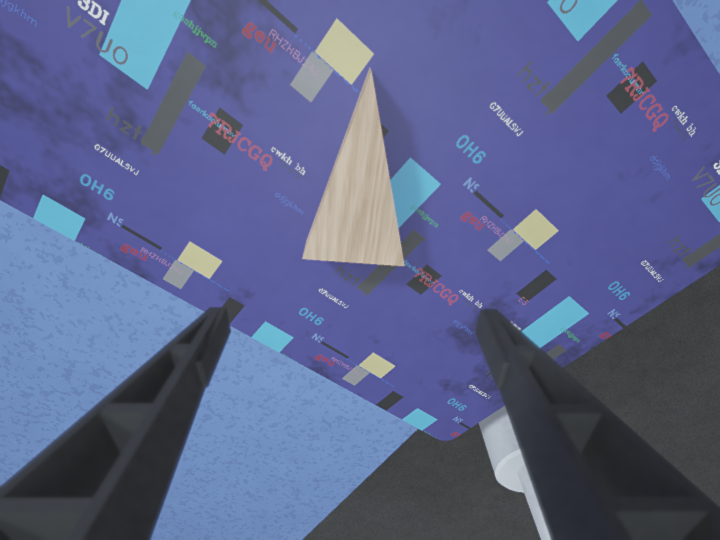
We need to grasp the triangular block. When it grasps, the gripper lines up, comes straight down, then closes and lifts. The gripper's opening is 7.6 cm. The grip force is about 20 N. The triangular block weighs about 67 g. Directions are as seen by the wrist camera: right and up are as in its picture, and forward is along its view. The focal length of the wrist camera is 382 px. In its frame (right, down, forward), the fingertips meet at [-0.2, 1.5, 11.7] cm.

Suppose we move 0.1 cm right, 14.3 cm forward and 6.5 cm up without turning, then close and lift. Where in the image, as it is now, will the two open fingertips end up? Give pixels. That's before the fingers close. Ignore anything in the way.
[302, 196] and [414, 198]

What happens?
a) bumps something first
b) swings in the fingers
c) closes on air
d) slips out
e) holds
e
